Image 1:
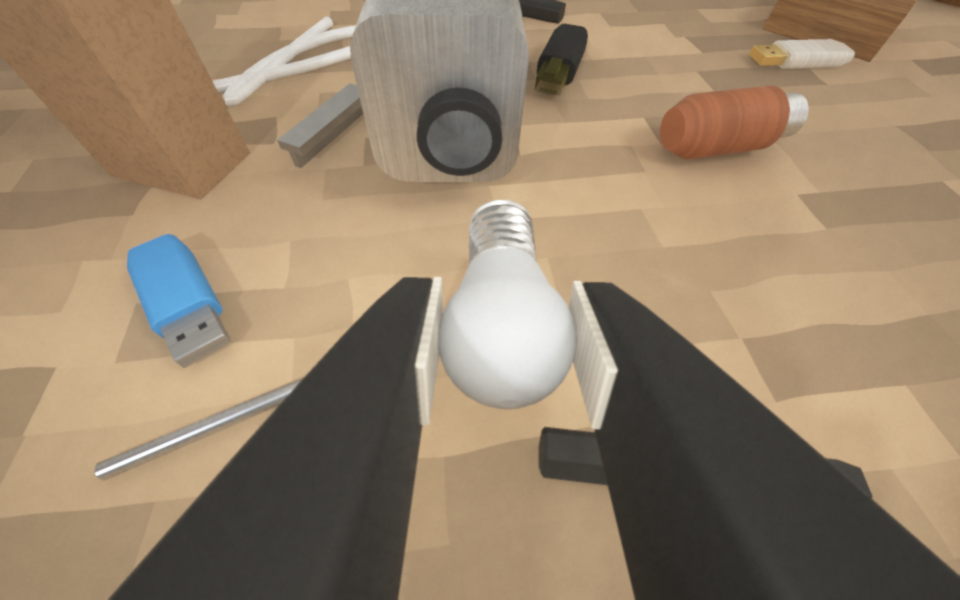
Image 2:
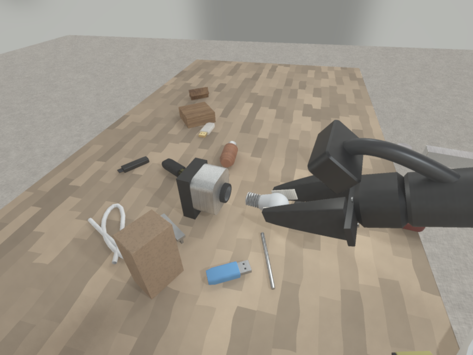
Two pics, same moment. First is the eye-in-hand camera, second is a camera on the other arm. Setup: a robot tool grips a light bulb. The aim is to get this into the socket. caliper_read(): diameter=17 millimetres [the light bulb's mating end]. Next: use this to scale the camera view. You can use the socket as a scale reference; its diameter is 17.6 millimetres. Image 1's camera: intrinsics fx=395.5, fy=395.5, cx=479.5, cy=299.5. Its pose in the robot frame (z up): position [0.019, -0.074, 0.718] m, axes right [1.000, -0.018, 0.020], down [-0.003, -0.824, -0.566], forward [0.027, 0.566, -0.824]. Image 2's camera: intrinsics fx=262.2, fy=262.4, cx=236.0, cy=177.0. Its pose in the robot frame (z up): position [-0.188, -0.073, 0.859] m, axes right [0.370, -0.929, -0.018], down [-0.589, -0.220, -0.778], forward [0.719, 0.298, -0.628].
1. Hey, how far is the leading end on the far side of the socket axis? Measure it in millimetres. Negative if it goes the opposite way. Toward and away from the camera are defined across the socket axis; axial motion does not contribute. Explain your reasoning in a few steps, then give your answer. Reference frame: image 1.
Image 1: leading end at [500, 222], socket at [459, 141]
Image 2: leading end at [247, 198], socket at [227, 193]
Let g be the gap along the axis, d the offset away from image 1's camera, and s the offset to the right in image 1
s ≈ 10.5 mm
In image 1 it looks 19.7 mm out along the axis: 0.56 g + 0.83 d - 0.07 s = 19.7
In image 2 it looks 24.0 mm out along the axis: 0.95 g + 0.23 d + 0.21 s = 24.0
Solving: g = 20.3 mm, d = 10.9 mm
=> 10.9

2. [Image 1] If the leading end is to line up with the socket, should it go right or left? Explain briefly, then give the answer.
Leading end at [500, 222], socket at [459, 141]
Gap along the axis ≈ 20.2 mm
Pushed straight in, it lands at [497, 173]
Its miss has a component of 36.9 px right
Scale that way ≈ 3.52 px/mm
Offset = 36.9 / 3.52 = 10.5 mm
=> left

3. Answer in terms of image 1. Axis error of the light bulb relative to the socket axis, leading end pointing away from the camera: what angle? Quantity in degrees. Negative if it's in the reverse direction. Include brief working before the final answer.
Leading end at [500, 222]
50 mm back along its center line: [509, 403]
If it were straight, that would be at [512, 405]
The difference has a component of 2.0 px toward the camera
At about 1.8 px/mm, that's 2.0 / 1.8 = 1.1 mm
Its rear end leans asin(1.1 / 50) = 1° that way, so its leading end points away from the camera
=> 1
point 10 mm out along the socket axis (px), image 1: [459, 164]
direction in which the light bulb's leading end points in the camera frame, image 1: [0.00, -0.81, 0.58]
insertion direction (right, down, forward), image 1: [-0.02, -0.82, 0.57]
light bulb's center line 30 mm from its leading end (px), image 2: [271, 204]
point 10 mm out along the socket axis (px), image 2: [235, 195]
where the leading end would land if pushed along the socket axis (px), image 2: [231, 194]
